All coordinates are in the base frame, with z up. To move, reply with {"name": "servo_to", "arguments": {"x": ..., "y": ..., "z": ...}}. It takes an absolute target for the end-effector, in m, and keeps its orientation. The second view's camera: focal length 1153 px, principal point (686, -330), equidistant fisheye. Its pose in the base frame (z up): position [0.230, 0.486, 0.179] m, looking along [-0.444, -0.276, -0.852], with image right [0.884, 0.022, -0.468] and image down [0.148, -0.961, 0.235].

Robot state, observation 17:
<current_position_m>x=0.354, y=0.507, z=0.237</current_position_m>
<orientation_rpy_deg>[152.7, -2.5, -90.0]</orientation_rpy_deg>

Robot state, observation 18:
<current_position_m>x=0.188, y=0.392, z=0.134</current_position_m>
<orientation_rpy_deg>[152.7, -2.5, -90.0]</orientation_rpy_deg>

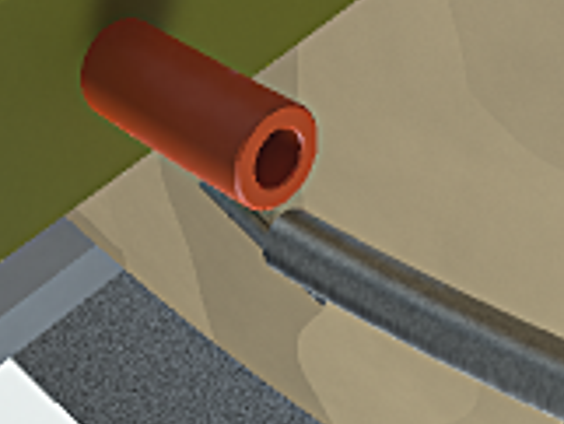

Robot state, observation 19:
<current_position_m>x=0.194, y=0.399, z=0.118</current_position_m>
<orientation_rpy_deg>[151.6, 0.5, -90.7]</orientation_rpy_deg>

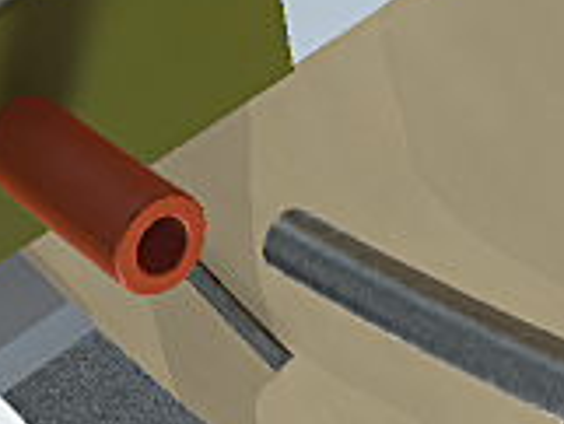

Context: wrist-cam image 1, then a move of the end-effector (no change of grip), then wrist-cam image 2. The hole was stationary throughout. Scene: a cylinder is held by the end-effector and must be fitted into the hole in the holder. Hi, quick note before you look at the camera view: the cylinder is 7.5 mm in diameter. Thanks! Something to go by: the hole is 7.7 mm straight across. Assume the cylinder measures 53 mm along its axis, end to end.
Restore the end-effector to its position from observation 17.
{"name": "servo_to", "arguments": {"x": 0.354, "y": 0.507, "z": 0.237}}

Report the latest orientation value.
[151.6, 0.5, -90.7]

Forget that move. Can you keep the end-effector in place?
{"name": "servo_to", "arguments": {"x": 0.194, "y": 0.399, "z": 0.118}}
